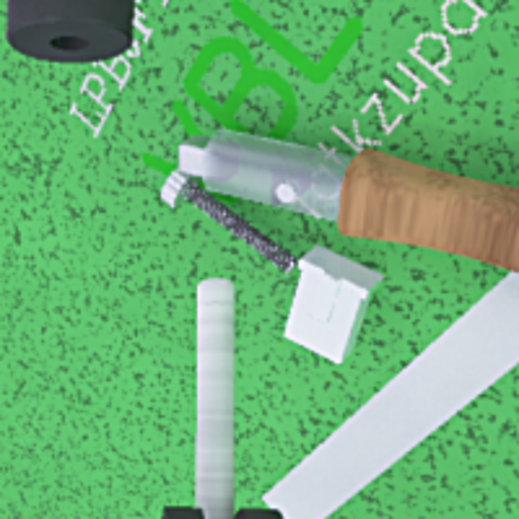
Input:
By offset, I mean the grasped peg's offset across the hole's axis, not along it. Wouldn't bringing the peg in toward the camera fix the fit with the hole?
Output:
Yes
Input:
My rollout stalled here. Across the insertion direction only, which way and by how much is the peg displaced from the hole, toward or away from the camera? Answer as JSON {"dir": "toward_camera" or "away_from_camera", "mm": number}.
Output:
{"dir": "away_from_camera", "mm": 2.1}
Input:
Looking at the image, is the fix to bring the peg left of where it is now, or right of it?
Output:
The fix is to bring it left.
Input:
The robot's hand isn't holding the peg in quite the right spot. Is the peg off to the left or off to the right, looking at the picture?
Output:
It's off to the right.
